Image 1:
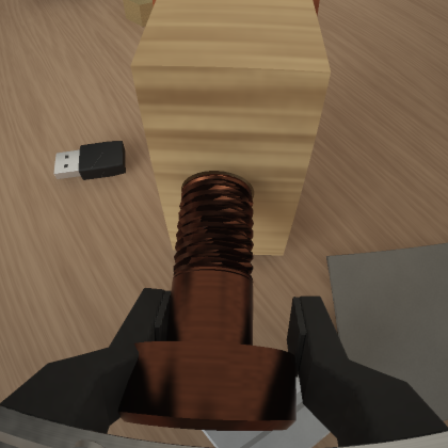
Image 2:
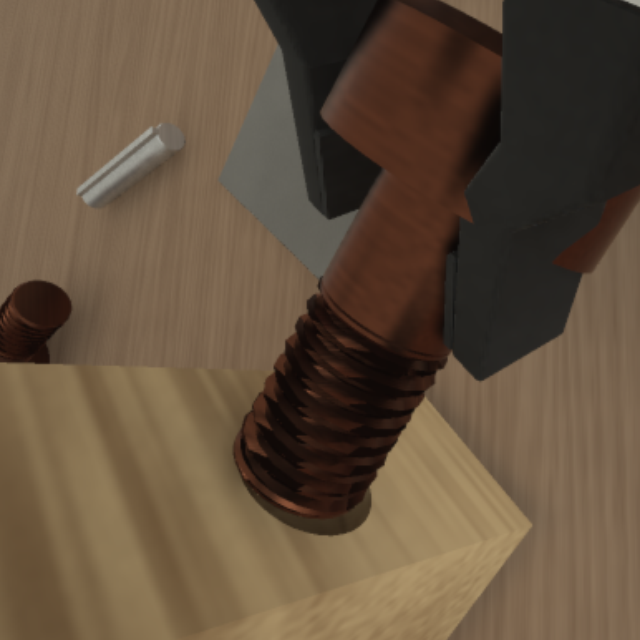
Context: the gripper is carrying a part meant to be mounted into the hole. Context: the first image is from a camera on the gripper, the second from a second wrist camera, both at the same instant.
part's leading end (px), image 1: (217, 193)
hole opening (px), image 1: (217, 192)
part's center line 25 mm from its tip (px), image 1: (212, 278)
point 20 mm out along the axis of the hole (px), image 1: (212, 257)
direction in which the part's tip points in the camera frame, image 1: [0.04, -0.75, 0.66]
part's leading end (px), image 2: (298, 468)
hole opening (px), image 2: (307, 476)
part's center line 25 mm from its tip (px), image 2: (383, 321)
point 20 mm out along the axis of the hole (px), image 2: (375, 366)
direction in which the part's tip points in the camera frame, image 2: [-0.50, 0.84, 0.22]
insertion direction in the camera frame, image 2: [-0.52, 0.82, 0.24]
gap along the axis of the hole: 2 mm
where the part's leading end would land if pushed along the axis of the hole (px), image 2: (292, 478)
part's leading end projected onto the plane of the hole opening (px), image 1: (217, 187)
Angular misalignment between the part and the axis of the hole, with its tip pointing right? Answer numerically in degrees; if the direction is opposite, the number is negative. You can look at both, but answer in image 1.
-1.6
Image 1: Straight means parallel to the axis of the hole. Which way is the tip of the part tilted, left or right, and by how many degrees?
Left, 1.6 degrees
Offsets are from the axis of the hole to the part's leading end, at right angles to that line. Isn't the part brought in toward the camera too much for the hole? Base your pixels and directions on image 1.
Yes
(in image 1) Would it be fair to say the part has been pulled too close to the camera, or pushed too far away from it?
pulled
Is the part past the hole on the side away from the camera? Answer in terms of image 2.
No
